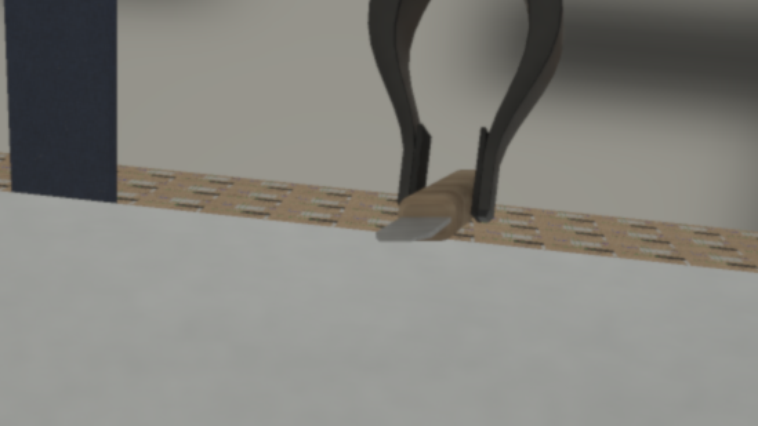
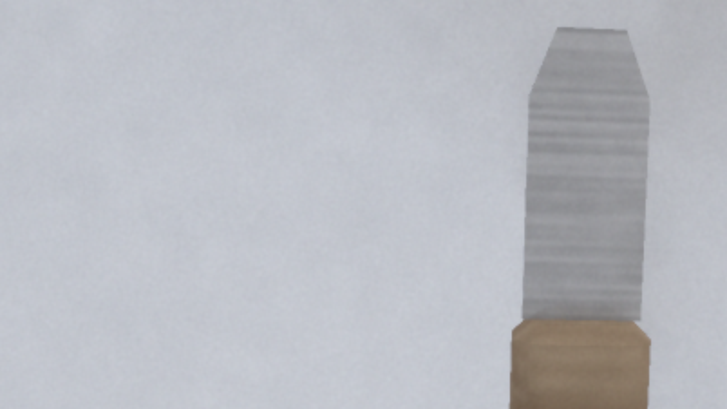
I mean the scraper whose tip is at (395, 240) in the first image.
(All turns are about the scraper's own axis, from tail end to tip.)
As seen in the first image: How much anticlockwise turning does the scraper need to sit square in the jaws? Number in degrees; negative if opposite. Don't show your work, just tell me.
-5.7
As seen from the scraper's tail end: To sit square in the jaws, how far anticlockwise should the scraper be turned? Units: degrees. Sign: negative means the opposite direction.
+5.7
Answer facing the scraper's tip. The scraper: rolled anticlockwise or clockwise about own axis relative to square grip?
anticlockwise
